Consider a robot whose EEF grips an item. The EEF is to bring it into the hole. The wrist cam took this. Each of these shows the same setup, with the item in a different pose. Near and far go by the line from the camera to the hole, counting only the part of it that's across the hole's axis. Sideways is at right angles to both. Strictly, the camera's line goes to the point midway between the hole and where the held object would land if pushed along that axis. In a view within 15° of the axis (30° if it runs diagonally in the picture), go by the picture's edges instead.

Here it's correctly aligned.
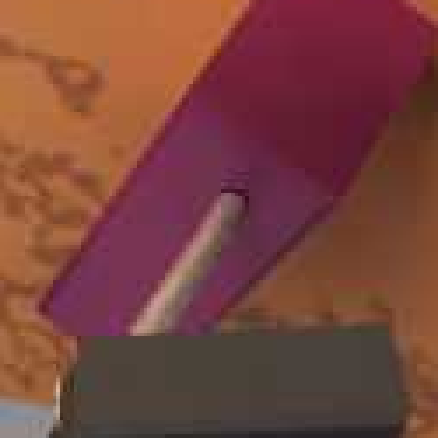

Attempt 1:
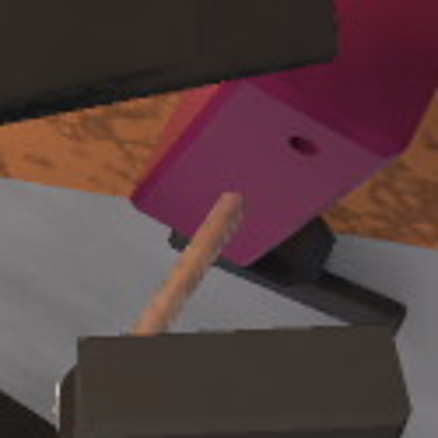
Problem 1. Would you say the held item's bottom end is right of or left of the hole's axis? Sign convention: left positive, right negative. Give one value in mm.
4.4
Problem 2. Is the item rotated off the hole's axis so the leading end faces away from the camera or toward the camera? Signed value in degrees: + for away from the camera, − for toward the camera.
19
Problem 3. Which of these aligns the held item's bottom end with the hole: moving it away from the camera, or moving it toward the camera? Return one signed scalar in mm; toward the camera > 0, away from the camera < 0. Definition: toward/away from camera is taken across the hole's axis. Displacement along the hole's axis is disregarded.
-0.3
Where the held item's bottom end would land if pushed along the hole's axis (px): (271, 130)

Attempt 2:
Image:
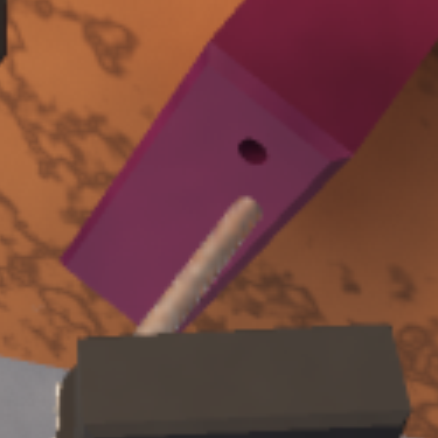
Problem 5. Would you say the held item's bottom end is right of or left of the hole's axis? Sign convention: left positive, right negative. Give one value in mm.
-3.8
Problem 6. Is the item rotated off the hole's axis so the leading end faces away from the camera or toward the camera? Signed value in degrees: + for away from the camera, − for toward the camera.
0
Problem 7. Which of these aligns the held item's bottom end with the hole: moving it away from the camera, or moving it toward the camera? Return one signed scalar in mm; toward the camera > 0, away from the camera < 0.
-1.5
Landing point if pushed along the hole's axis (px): (282, 163)

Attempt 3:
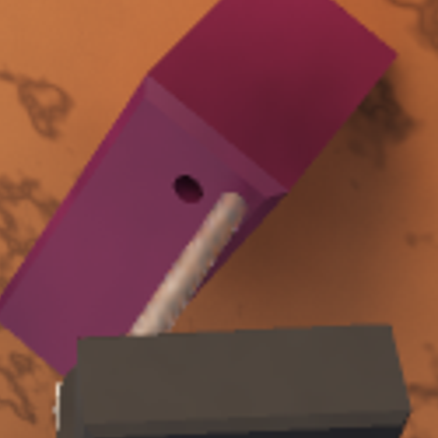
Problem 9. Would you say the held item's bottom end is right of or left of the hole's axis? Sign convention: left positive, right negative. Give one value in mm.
-5.3
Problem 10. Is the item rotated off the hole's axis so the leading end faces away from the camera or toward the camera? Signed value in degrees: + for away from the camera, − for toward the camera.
-5
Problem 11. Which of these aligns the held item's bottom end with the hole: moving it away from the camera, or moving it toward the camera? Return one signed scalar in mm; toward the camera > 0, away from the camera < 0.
-3.7
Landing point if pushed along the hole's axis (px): (236, 200)

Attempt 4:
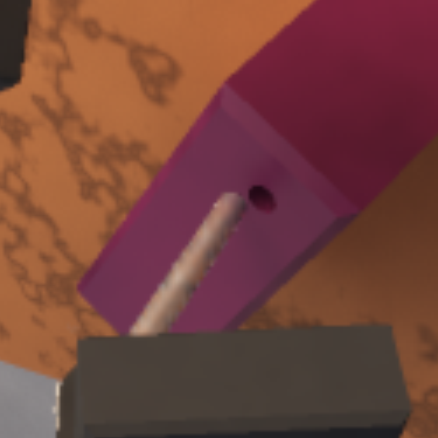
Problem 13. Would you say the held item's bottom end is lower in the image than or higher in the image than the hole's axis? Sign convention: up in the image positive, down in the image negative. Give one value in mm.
2.0
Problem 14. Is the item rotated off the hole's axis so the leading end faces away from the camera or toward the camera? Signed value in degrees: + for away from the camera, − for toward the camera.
4
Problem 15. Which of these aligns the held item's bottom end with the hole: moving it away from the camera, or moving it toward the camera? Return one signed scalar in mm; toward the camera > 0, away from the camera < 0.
1.0
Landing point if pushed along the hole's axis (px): (246, 190)

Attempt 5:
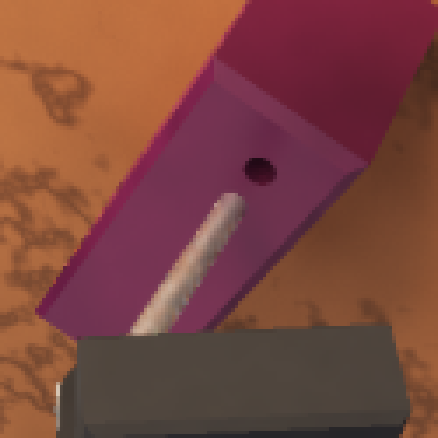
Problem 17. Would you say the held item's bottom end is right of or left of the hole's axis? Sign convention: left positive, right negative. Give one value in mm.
0.8
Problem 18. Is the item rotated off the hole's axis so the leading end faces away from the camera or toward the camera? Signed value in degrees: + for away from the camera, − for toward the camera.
-6
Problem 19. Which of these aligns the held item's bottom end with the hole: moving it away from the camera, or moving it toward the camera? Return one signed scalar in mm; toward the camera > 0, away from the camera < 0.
3.7
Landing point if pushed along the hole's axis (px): (242, 189)
